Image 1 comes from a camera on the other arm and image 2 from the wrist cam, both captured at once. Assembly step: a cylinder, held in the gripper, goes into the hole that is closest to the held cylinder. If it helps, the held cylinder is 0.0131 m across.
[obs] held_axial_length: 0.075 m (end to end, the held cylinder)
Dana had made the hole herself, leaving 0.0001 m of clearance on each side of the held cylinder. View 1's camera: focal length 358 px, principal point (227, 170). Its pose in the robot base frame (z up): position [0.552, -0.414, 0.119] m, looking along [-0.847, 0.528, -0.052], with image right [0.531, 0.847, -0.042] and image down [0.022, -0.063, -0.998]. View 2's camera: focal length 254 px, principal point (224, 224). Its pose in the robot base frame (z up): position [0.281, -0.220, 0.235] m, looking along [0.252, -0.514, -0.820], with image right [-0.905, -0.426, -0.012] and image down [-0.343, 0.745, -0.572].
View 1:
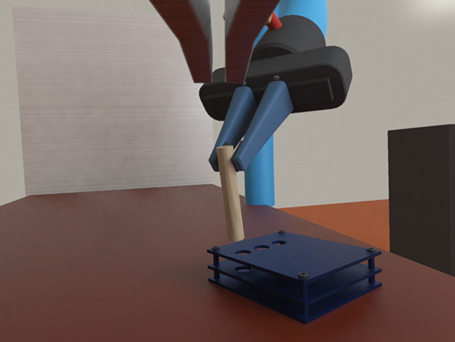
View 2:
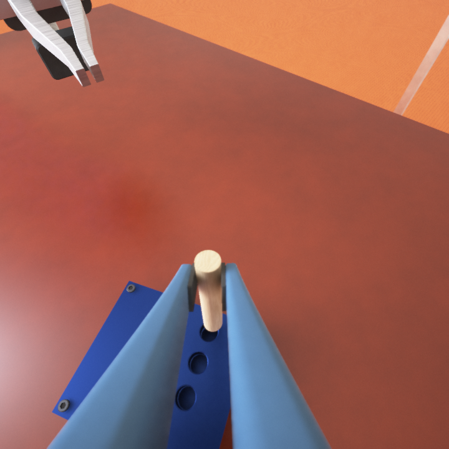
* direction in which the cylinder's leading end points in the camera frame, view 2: [0.00, 0.68, 0.73]
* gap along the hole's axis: 12 mm
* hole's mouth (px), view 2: (208, 331)
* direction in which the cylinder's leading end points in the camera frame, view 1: [0.12, 0.98, 0.16]
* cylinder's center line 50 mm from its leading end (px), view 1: (228, 178)
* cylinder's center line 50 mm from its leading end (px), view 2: (209, 286)
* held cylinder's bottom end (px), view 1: (236, 238)
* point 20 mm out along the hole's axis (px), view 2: (207, 324)
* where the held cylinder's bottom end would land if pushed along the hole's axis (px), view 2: (213, 326)

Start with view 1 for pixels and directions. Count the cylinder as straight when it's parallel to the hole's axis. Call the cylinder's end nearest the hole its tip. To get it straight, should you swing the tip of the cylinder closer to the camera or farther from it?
closer

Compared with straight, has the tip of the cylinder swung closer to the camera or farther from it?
farther
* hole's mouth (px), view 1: (242, 252)
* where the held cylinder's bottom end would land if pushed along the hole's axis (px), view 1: (236, 252)
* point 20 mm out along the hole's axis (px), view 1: (241, 228)

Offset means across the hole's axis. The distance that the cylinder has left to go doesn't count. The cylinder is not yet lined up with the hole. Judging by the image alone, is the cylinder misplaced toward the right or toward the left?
Toward the left

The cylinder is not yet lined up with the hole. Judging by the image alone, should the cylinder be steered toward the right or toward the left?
Toward the right

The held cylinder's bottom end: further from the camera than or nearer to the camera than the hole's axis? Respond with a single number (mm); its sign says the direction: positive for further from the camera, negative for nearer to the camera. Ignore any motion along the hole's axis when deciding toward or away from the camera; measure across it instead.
-1

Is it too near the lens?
Yes

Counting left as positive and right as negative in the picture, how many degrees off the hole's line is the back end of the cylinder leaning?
4.6°
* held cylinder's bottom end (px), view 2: (213, 322)

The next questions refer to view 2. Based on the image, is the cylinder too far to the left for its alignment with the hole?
No

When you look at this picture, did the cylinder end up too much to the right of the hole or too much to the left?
right
